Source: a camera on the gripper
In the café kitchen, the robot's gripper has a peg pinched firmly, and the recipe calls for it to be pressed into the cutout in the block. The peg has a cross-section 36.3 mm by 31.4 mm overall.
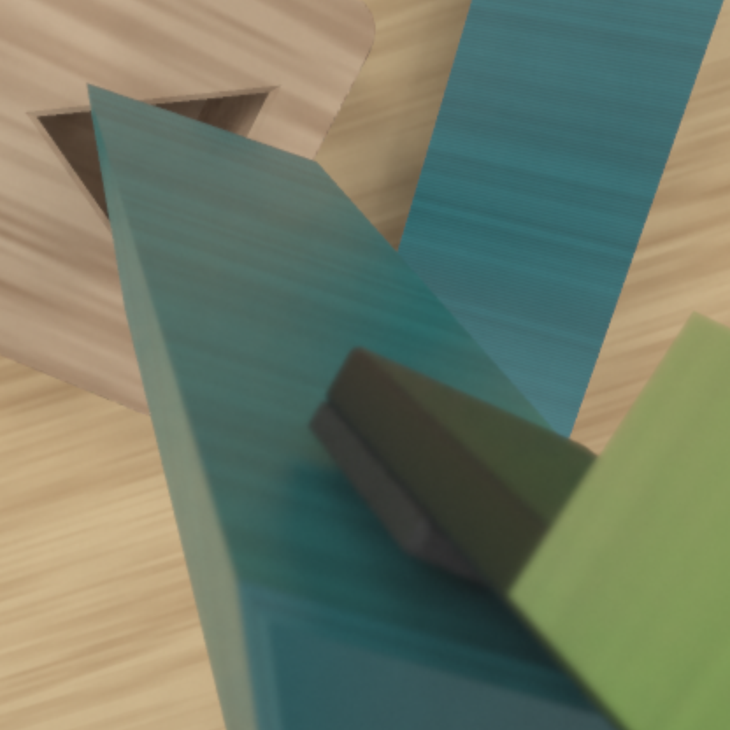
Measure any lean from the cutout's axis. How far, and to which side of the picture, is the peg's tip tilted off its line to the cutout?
4.0° to the right
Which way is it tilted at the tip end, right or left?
right
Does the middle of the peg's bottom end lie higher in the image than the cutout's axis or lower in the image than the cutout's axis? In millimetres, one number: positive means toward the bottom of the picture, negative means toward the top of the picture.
0.1
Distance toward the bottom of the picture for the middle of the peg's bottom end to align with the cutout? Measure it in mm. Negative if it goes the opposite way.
-0.1
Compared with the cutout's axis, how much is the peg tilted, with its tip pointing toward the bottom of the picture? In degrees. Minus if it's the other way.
-7.4
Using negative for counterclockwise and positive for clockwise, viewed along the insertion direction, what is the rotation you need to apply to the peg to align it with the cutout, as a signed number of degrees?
-24.0°
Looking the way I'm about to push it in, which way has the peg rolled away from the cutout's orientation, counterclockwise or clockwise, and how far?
Clockwise, 24.0°.
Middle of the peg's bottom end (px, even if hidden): x=174, y=185
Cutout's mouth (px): x=158, y=172
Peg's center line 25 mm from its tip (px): x=201, y=243
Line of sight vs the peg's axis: 19.4°
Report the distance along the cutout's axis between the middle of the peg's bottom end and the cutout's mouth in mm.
Hard to tell when looking along the axis: probably 0 to 15 mm. A look from the side would help.
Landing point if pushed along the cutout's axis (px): x=159, y=173
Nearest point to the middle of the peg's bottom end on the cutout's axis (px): x=173, y=185
